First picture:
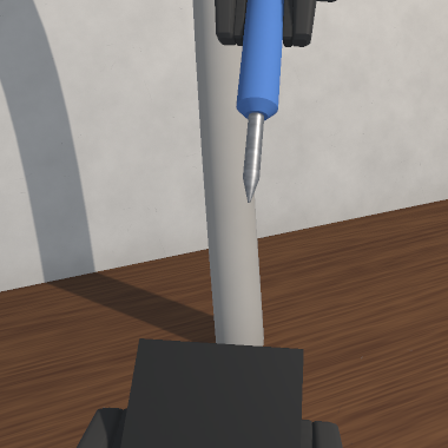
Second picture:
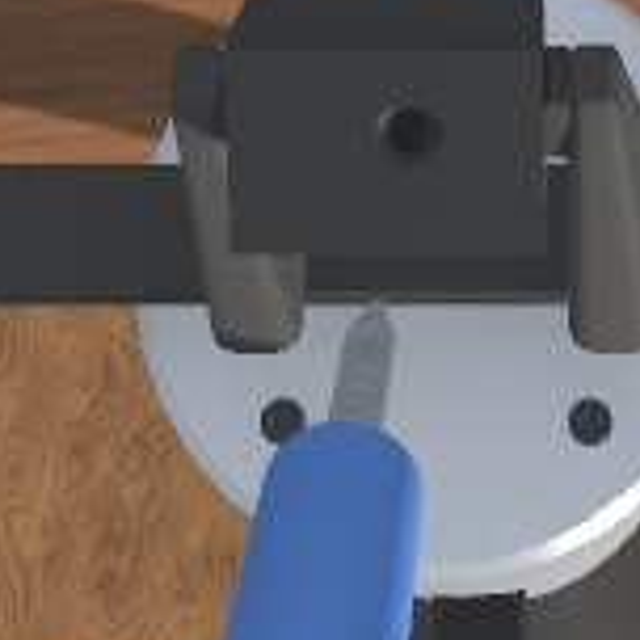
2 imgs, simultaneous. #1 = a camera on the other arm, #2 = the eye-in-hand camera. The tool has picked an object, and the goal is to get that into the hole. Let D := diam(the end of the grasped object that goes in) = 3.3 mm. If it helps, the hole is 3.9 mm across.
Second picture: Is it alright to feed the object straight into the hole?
Yes. It's lined up and straight, so push it straight in.
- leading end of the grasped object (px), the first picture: (249, 202)
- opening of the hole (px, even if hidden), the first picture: (236, 352)
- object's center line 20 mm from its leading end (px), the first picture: (256, 111)
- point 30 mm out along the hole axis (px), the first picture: (251, 184)
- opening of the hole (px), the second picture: (409, 134)
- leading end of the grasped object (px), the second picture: (377, 301)
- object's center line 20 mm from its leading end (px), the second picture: (344, 485)
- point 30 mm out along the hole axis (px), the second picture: (375, 332)
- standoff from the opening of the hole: 26 mm
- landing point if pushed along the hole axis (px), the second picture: (406, 132)
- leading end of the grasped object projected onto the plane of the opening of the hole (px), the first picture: (235, 352)
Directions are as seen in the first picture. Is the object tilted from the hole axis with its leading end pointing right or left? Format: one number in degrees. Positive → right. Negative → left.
0
